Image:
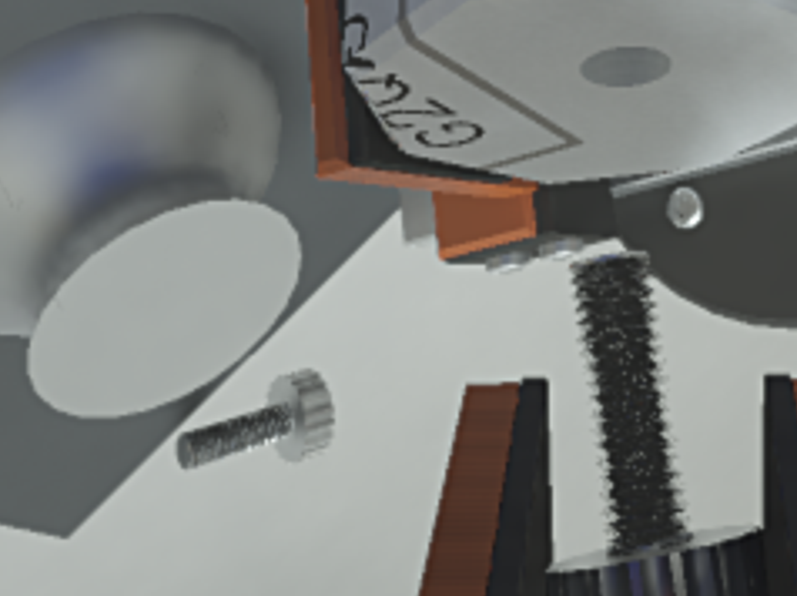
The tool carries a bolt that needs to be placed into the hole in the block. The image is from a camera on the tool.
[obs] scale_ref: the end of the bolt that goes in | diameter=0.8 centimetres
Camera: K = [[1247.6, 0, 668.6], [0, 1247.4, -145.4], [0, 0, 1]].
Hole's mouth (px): (625, 67)
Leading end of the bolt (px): (608, 258)
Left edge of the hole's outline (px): (579, 70)
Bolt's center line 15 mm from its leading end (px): (633, 432)
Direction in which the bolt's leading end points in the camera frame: [-0.17, -0.90, 0.41]
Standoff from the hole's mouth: 13.3 mm
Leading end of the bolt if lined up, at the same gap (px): (636, 210)
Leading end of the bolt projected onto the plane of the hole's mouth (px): (600, 124)
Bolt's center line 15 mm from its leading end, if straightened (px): (618, 431)
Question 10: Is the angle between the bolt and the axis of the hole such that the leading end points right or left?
Left
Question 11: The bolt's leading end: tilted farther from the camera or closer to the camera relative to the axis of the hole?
Closer
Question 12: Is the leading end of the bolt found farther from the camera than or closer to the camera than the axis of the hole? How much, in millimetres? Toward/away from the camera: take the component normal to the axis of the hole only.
12.8 mm farther
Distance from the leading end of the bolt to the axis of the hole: 13.1 mm
